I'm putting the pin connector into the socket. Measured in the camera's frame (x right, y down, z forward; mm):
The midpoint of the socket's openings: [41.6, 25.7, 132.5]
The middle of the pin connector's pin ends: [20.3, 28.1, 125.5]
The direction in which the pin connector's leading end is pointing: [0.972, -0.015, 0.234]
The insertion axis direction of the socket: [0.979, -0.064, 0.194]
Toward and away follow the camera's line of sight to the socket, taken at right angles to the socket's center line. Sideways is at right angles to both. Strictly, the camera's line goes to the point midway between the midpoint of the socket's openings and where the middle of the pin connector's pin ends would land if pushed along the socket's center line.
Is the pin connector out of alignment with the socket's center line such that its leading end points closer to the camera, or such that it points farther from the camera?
Farther
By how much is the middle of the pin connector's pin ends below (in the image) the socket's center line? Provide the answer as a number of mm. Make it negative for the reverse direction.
2
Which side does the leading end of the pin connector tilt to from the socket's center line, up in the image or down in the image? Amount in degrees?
2° down
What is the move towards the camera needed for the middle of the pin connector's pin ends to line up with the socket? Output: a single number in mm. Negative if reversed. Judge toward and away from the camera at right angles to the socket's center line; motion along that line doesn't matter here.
-2
